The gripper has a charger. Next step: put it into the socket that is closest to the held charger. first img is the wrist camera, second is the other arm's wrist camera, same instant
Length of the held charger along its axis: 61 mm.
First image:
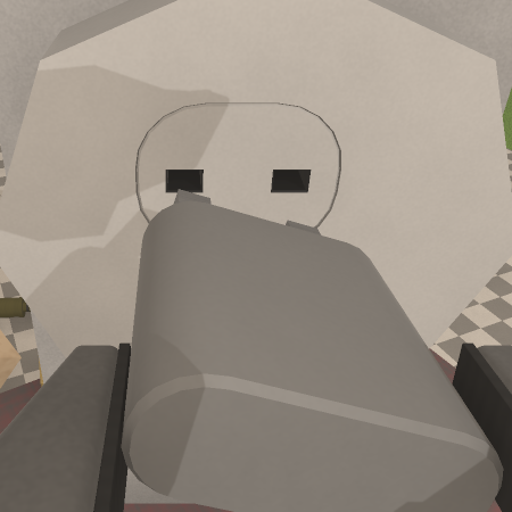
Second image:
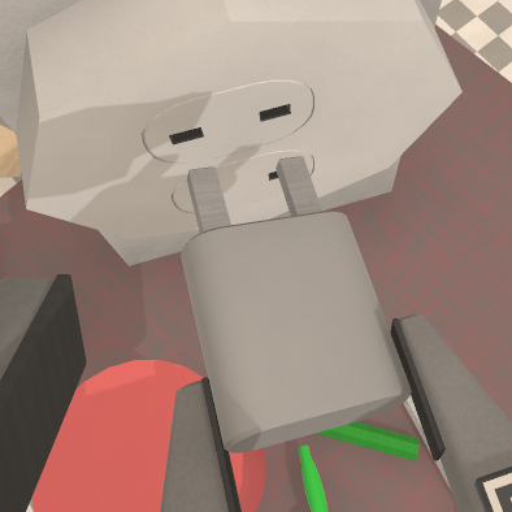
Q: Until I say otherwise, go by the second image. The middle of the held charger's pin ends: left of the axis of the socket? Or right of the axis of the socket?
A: right

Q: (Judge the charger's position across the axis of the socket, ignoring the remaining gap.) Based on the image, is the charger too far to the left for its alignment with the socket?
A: No

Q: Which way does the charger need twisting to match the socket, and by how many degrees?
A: Counterclockwise, 17°

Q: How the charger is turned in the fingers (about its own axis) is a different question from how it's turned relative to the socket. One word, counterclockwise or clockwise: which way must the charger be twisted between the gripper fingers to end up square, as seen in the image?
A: counterclockwise

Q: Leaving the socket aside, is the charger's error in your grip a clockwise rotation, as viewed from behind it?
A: Yes

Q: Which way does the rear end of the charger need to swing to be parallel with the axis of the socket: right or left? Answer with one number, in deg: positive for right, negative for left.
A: -1

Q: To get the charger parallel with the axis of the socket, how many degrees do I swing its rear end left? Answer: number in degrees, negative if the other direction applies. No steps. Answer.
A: 1

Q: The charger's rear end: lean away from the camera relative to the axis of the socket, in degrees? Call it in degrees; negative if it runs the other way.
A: -7
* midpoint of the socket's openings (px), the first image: [237, 181]
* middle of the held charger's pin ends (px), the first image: [245, 217]
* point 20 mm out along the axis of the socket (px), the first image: [247, 234]
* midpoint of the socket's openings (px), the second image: [231, 124]
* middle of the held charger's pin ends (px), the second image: [245, 166]
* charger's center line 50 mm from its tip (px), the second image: [306, 369]
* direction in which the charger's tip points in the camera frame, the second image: [-0.30, -0.80, 0.52]
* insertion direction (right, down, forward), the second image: [-0.29, -0.86, 0.42]
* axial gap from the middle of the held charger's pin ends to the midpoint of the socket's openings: 11 mm
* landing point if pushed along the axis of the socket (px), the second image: [235, 127]
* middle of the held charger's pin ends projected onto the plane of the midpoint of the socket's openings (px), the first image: [240, 190]
